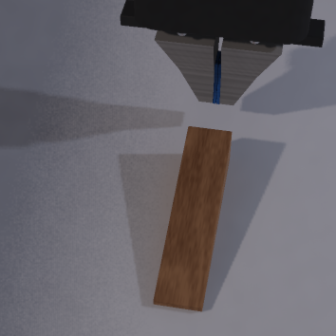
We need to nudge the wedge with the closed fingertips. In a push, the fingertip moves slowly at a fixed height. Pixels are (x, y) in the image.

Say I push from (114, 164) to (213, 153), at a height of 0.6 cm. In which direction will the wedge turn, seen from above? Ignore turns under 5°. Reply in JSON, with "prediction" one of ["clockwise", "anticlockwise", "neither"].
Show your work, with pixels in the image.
In the image, it goes mostly right.
The center of mass is at (198, 198).
The push's line passes above the center of mass.
Pushing right, above the center of mass, turns it clockwise.
Answer: {"prediction": "clockwise"}
